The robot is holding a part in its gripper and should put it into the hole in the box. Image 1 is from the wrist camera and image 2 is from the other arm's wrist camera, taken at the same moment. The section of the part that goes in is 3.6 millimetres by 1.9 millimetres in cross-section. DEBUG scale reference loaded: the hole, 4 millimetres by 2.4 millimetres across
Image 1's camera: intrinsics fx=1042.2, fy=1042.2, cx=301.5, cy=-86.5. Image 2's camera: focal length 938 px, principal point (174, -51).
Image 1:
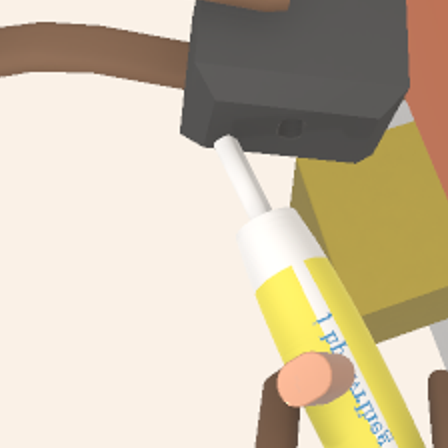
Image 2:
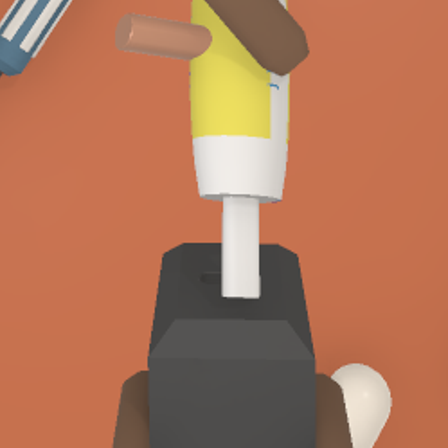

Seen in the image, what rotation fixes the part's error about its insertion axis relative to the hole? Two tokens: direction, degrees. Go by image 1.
clockwise 28.8

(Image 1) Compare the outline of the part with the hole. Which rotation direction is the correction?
Clockwise

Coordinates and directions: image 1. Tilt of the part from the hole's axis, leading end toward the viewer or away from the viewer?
toward

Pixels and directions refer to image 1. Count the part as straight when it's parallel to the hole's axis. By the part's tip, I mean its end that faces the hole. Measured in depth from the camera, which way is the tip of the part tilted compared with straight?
Toward the camera

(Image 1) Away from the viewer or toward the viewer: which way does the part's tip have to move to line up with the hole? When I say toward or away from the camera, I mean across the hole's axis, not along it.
toward

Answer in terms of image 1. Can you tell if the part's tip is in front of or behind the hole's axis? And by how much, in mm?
1.1 mm behind

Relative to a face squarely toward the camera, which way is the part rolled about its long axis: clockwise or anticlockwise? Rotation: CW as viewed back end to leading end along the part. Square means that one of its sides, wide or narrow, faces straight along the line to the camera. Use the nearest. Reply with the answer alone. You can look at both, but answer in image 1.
anticlockwise

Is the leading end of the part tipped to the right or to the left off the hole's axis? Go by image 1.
left

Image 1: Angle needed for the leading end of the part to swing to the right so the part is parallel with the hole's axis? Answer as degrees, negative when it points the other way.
+29.2

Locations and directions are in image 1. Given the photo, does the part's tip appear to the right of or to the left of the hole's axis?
left

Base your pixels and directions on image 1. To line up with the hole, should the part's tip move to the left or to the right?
right
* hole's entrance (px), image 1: (291, 129)
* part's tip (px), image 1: (225, 142)
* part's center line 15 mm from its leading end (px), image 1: (298, 289)
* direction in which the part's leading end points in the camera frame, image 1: [-0.46, -0.76, 0.47]
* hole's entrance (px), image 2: (220, 277)
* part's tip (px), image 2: (241, 297)
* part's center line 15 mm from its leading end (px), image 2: (240, 131)
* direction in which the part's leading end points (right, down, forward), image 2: [-0.02, 0.93, -0.37]
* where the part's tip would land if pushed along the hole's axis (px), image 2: (241, 309)
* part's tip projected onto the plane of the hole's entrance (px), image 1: (226, 131)

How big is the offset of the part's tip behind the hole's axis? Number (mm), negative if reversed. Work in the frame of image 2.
-5.9

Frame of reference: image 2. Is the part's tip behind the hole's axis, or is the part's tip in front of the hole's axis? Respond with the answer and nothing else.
in front
